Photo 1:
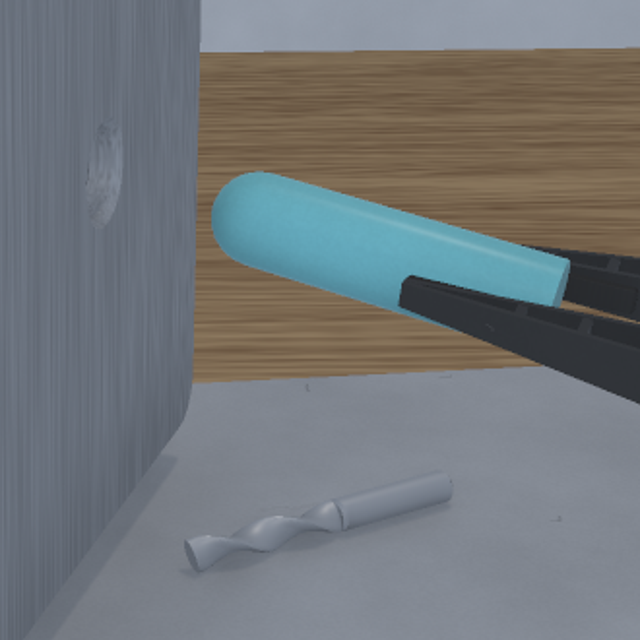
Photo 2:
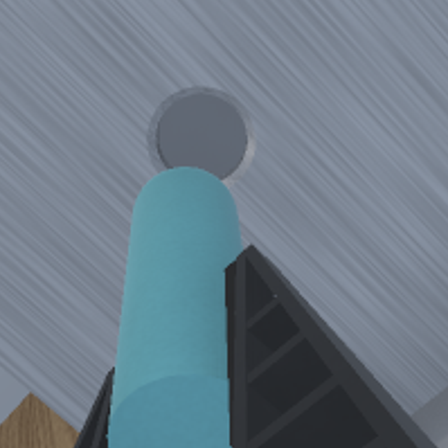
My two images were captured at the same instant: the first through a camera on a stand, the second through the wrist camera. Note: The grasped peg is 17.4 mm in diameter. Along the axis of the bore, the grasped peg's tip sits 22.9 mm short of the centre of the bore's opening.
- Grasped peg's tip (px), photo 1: [215, 206]
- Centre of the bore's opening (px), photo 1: [105, 173]
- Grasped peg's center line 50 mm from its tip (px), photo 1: [484, 287]
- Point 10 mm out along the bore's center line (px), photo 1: [155, 178]
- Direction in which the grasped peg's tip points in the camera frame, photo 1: [-0.89, -0.27, 0.37]
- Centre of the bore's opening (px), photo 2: [201, 141]
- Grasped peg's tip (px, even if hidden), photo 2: [184, 198]
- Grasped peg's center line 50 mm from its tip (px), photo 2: [187, 371]
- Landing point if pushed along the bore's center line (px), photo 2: [193, 168]
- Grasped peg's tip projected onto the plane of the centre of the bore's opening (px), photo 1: [96, 193]

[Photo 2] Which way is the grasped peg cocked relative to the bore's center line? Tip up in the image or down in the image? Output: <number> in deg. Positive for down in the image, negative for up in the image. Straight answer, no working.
-9

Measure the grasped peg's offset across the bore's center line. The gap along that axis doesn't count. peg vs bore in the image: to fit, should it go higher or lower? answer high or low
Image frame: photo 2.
high

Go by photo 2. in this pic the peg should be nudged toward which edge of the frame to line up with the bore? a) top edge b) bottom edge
a

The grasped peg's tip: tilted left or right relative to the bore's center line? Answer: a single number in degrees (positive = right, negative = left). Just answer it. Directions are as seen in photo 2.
-4

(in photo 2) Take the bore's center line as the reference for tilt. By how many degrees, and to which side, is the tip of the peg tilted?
4° to the left

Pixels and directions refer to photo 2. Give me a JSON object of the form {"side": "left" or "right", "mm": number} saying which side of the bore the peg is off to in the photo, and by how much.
{"side": "left", "mm": 1.6}

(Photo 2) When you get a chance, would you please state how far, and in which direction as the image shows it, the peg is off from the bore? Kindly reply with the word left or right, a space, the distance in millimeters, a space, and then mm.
left 1.6 mm
